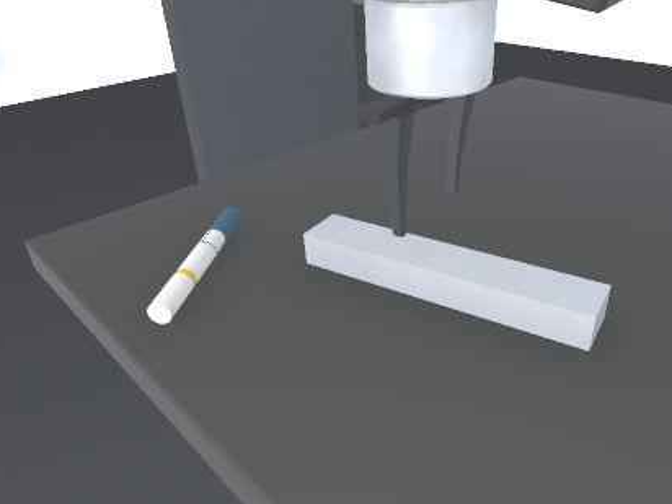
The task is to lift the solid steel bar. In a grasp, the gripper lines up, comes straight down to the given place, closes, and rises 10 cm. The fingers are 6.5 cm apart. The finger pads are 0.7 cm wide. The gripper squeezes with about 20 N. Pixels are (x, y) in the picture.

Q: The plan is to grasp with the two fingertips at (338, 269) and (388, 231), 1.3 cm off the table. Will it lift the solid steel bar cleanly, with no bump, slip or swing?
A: No.
